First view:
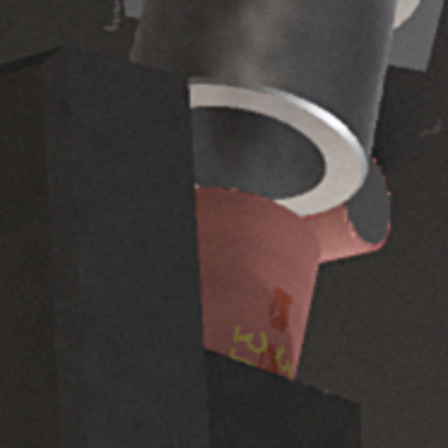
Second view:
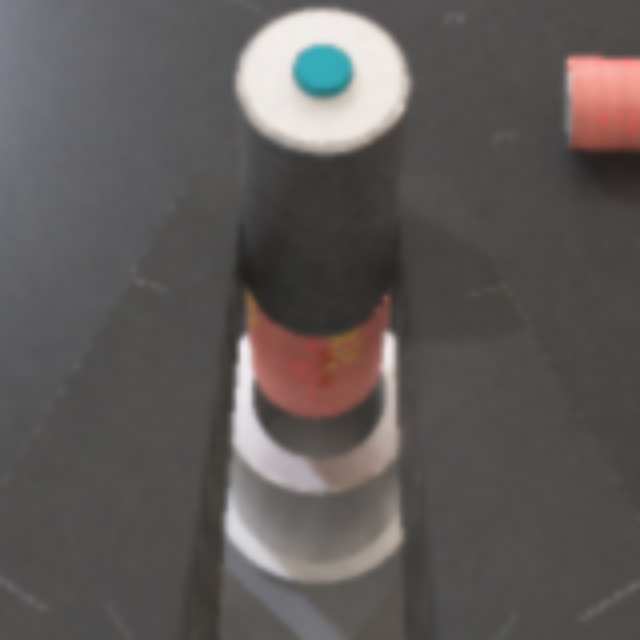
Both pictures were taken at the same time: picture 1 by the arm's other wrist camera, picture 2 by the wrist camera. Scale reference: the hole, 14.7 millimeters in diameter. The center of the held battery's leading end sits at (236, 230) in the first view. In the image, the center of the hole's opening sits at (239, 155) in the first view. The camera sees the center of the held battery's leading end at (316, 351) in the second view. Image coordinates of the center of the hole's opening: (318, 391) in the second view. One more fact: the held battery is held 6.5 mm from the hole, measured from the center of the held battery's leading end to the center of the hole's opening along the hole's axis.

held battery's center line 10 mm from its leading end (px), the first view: (211, 338)
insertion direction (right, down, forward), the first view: [0.18, -0.93, 0.33]
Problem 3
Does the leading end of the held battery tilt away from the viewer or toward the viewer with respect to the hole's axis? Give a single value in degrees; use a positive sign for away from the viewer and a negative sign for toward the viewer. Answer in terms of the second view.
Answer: 1.6
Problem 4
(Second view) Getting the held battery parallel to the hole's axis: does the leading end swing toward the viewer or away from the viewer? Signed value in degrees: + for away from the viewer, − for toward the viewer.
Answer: -1.6
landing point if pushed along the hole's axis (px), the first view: (251, 162)
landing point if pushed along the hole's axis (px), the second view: (316, 380)
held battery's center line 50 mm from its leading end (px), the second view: (322, 75)
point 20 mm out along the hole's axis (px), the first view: (192, 374)
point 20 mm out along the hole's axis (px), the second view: (321, 297)
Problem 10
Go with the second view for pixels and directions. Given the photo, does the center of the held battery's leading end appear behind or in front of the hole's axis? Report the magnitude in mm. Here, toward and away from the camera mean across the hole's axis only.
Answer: behind, 1 mm
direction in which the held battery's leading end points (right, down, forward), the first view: [0.20, -0.91, 0.35]
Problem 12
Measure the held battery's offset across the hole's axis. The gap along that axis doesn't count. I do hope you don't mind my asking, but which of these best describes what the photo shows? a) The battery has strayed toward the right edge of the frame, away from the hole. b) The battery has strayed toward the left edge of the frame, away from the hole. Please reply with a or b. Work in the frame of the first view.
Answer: a
